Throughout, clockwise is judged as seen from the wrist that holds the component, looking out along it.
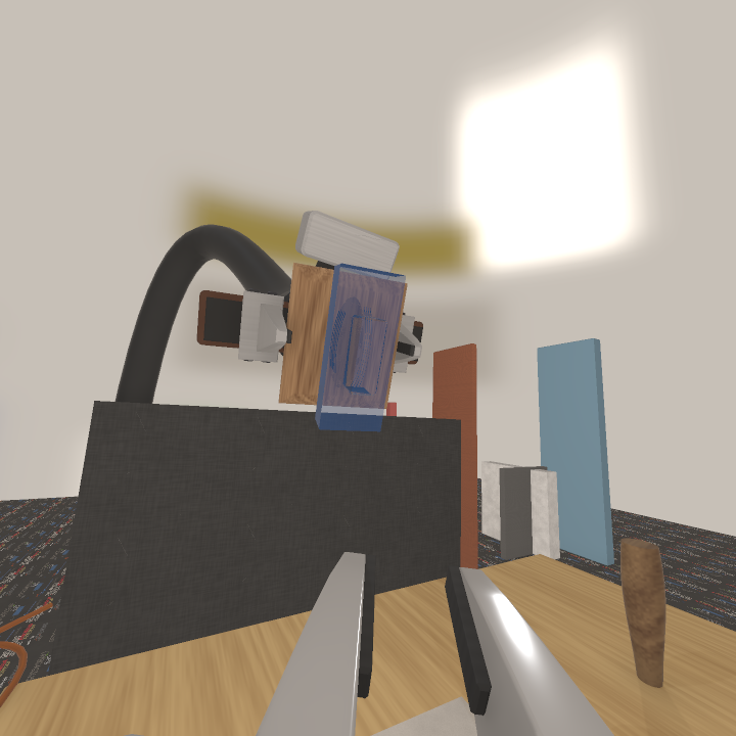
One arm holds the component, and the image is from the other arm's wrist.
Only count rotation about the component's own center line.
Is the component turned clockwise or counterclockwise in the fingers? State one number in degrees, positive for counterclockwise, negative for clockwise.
0
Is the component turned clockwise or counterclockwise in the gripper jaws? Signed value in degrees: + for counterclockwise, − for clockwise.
0
